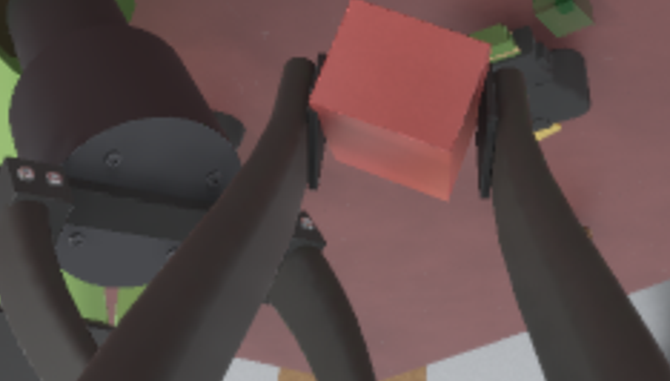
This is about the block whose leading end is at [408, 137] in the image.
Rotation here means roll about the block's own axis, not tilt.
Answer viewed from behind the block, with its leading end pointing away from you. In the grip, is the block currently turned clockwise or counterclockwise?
clockwise
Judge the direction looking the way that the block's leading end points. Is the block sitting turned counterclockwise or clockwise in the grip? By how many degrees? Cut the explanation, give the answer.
clockwise, 18°
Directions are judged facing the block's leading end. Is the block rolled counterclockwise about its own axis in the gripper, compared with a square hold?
yes
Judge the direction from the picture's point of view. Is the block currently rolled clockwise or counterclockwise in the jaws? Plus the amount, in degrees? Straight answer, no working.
clockwise, 18°
